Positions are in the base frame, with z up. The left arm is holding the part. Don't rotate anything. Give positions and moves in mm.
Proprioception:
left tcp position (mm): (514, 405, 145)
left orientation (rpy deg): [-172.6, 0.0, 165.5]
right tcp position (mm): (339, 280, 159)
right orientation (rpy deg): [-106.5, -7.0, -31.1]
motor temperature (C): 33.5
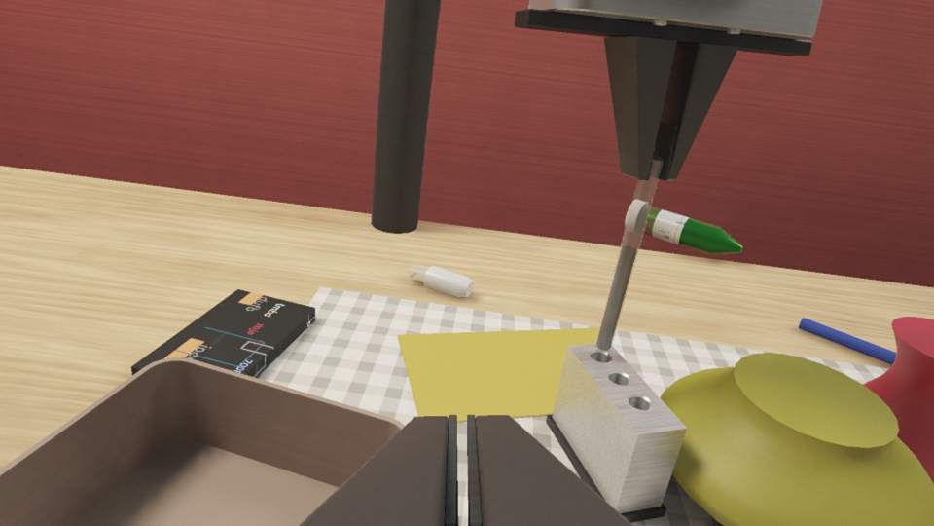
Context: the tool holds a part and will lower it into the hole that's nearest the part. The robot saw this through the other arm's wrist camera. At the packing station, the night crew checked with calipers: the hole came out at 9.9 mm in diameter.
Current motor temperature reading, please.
33.5 C
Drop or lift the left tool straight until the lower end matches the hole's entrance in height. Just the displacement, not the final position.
(0, 0, -4)
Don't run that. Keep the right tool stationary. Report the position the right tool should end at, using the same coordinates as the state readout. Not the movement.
(339, 280, 159)
